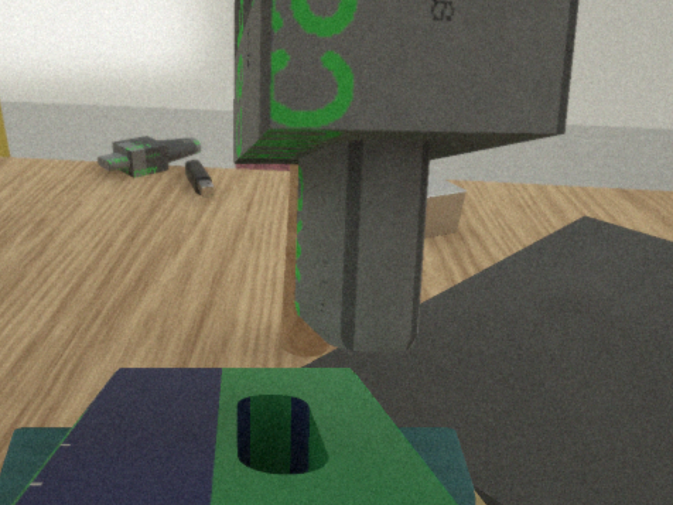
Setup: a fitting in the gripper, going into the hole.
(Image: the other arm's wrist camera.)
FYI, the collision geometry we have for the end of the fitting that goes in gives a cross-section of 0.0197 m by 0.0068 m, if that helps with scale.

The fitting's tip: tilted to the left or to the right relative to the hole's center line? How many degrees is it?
left, 1°
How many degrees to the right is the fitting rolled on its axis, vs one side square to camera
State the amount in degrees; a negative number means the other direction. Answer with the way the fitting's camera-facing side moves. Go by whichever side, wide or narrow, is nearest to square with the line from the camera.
16
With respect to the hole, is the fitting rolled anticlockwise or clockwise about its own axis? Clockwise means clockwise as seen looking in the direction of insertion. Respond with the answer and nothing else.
anticlockwise
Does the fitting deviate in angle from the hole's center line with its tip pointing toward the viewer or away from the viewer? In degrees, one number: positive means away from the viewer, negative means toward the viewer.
1
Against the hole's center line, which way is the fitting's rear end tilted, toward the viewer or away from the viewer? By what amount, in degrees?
toward, 1°
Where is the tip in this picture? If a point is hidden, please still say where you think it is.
[347, 326]
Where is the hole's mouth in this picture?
[277, 427]
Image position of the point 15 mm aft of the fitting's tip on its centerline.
[355, 146]
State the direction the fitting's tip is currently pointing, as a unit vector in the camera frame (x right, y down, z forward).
[-0.01, 0.98, 0.19]
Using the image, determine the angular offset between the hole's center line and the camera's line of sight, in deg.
70°
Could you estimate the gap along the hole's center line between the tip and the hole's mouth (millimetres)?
9 mm
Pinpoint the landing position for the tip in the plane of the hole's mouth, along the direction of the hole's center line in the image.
[344, 427]
